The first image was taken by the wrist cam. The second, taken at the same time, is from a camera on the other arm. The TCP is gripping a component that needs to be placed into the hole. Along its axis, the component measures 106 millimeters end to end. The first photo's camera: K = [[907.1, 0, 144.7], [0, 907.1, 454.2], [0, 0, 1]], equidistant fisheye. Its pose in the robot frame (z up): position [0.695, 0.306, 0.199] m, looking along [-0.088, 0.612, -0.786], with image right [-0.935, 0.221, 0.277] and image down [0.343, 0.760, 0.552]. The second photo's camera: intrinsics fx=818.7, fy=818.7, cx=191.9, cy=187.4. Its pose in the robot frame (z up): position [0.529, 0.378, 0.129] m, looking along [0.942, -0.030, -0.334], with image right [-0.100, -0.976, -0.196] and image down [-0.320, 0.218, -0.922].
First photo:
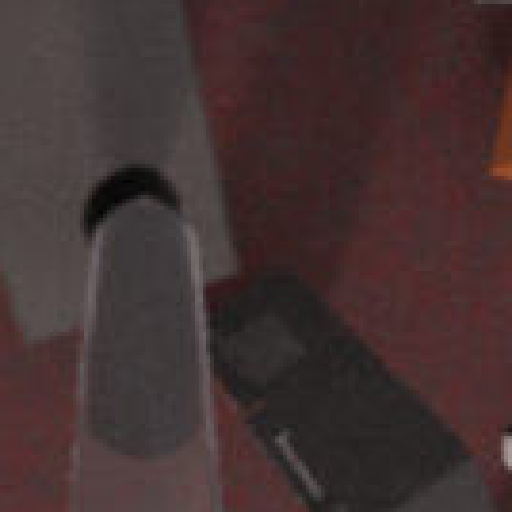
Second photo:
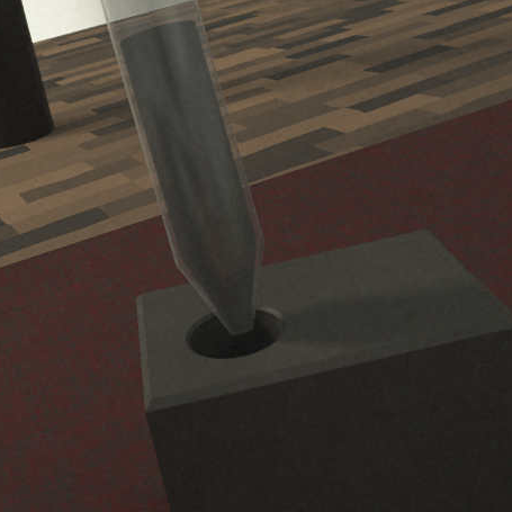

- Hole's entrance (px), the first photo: (133, 215)
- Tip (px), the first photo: (144, 207)
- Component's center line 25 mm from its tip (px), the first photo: (144, 278)
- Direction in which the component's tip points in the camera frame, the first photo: [0.00, -0.67, 0.74]
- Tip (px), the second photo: (242, 330)
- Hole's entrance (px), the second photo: (235, 330)
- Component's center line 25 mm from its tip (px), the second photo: (206, 204)
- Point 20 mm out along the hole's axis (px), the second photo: (216, 236)
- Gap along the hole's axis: 1 mm
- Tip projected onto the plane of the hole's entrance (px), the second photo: (243, 334)
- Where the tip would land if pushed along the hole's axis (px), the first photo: (143, 206)
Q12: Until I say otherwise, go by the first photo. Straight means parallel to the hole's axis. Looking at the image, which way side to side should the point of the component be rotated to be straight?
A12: Left
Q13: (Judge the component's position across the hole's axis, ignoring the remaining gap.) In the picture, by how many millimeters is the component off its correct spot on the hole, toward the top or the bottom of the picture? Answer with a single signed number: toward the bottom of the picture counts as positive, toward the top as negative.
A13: -2 mm
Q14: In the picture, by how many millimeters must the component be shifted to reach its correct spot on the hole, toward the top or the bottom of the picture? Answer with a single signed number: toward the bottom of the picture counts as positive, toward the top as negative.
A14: +2 mm
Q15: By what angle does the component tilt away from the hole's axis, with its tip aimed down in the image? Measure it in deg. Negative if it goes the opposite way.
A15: -7.2
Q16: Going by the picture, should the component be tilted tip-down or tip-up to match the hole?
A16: tip-down
